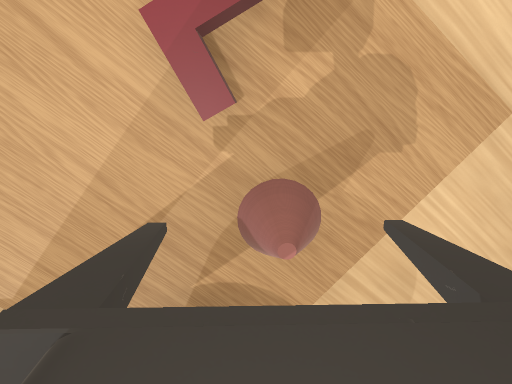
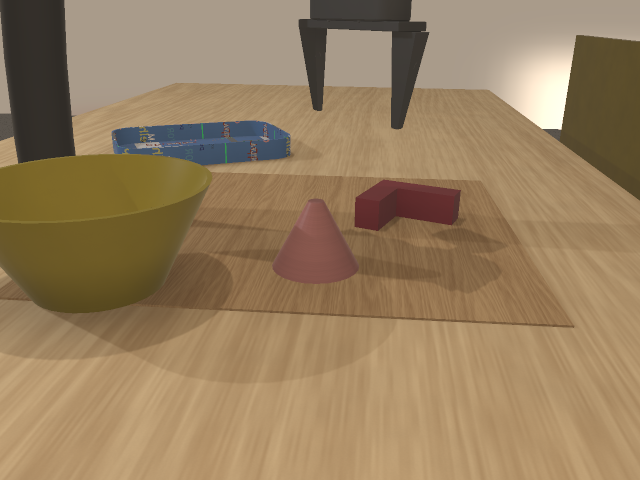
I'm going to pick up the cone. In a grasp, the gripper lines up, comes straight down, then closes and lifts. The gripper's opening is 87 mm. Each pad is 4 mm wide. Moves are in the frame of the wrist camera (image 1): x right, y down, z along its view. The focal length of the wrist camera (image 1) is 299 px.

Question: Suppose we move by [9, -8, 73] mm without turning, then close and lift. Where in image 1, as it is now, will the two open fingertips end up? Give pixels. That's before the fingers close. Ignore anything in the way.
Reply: [215, 201] and [349, 200]

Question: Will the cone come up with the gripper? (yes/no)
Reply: no
